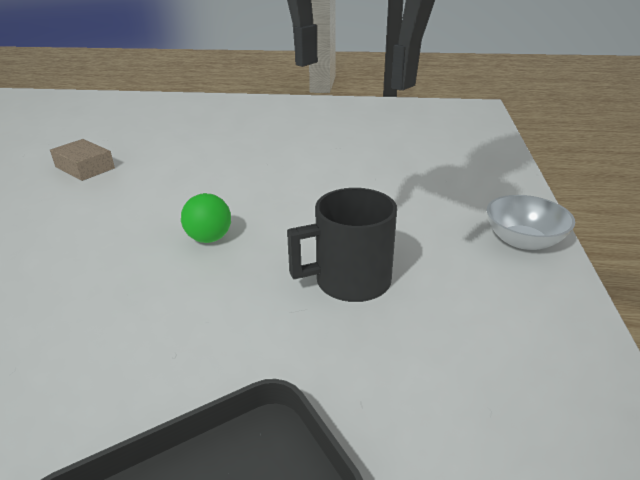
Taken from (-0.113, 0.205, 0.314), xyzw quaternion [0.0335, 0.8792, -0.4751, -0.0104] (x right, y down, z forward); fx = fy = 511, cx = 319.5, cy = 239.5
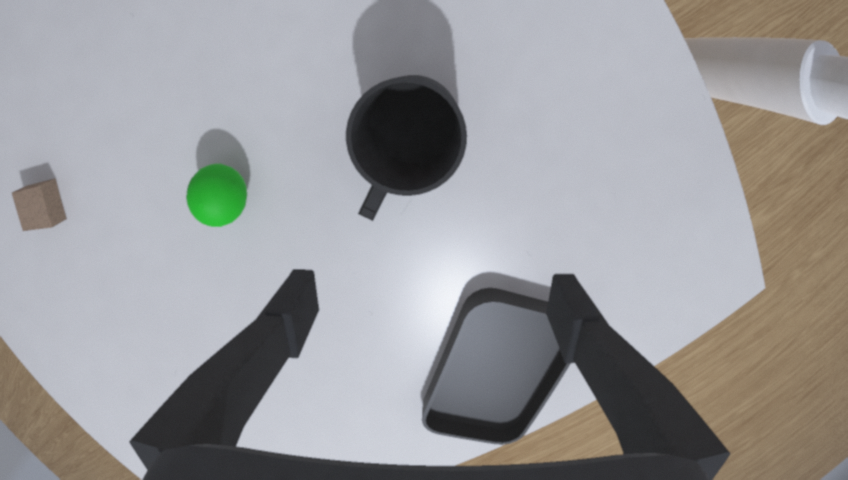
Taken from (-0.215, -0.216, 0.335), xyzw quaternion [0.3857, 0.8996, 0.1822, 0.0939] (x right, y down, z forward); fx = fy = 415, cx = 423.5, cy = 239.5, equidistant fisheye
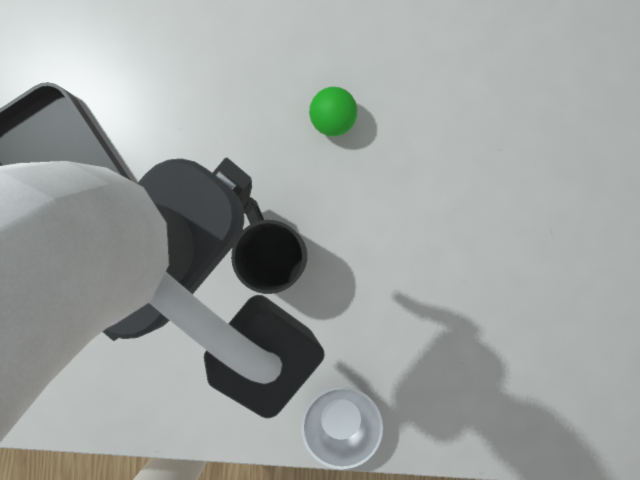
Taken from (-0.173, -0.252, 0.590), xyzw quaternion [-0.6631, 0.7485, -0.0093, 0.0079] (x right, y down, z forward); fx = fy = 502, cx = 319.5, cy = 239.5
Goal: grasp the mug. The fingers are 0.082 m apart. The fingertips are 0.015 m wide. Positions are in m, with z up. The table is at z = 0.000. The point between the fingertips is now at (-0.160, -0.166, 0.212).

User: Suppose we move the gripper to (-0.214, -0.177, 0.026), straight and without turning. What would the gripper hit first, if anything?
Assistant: Nothing
